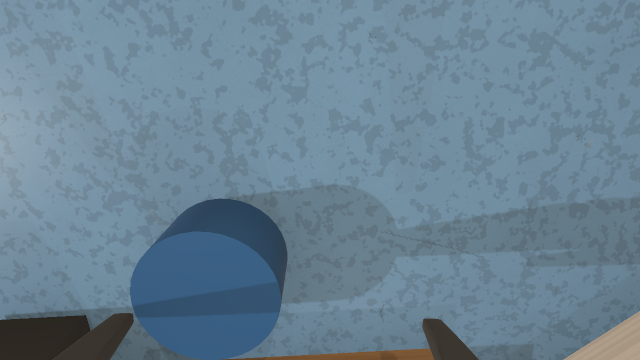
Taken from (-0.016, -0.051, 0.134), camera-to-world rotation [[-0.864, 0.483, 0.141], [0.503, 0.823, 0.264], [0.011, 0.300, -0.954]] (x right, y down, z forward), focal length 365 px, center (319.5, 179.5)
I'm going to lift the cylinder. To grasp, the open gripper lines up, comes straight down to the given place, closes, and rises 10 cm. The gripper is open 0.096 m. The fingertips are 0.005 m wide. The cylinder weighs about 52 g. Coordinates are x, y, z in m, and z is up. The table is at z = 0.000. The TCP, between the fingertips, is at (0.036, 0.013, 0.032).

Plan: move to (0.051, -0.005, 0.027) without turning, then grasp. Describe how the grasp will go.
It's held firmly, and lifts cleanly.
